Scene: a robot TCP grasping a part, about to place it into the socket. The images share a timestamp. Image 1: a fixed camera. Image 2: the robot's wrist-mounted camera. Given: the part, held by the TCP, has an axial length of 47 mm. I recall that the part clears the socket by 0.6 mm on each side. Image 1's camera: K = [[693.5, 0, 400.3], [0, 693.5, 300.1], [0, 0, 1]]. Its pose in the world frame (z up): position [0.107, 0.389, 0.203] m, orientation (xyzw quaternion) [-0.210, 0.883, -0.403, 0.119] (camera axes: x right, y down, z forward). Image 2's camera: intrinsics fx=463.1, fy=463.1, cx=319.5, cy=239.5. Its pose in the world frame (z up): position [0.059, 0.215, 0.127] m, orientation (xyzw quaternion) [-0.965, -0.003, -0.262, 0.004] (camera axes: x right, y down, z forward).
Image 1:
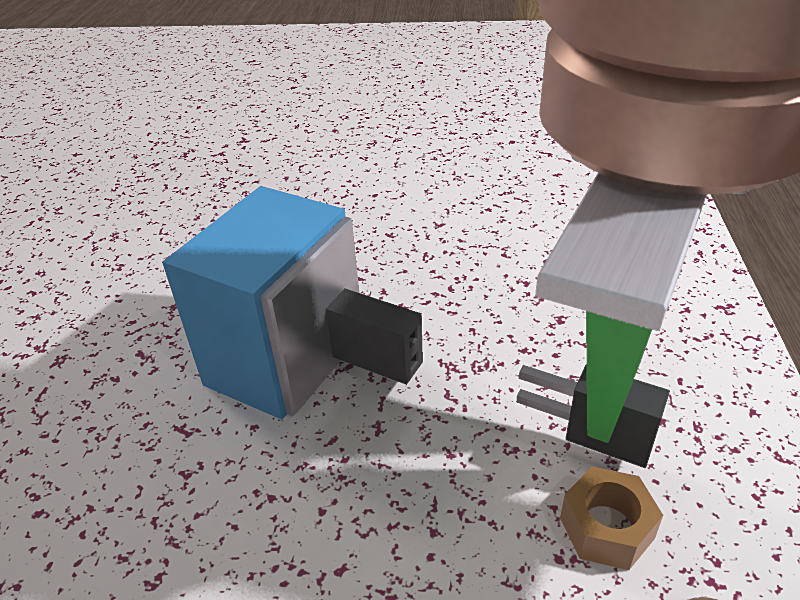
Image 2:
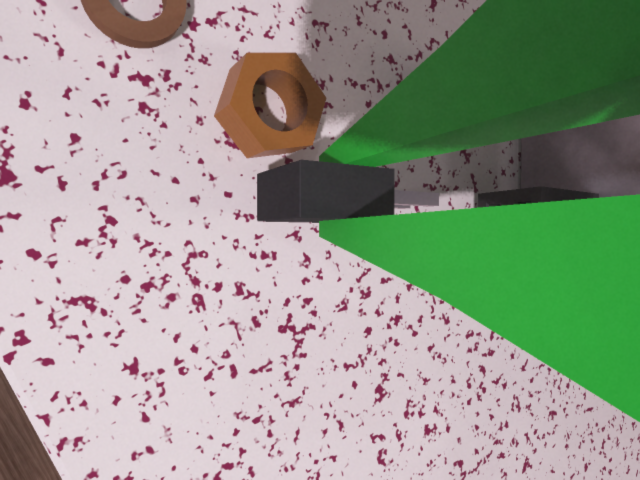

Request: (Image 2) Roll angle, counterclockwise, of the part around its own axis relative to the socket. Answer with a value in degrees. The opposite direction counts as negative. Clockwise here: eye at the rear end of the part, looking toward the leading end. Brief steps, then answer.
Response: Across its leading end, its midline runs from (420, 195) to (420, 207)
Matched to the socket, that would run from (419, 195) to (420, 207)
So it's rolled about 0°
Answer: 0
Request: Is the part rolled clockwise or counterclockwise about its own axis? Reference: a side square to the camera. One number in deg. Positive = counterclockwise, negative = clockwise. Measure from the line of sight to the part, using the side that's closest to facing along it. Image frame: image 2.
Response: 6
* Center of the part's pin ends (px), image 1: (519, 383)
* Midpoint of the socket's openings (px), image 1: (414, 349)
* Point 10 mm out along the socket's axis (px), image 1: (438, 358)
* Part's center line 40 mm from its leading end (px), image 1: (636, 422)
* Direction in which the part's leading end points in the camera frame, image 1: [-0.89, -0.27, 0.37]
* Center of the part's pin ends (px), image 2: (420, 201)
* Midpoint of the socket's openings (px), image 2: (507, 209)
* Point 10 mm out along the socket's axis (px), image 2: (487, 207)
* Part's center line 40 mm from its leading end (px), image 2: (300, 194)
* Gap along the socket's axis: 41.5 mm
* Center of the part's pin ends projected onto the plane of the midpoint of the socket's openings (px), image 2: (511, 209)
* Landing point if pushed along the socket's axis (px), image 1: (413, 346)
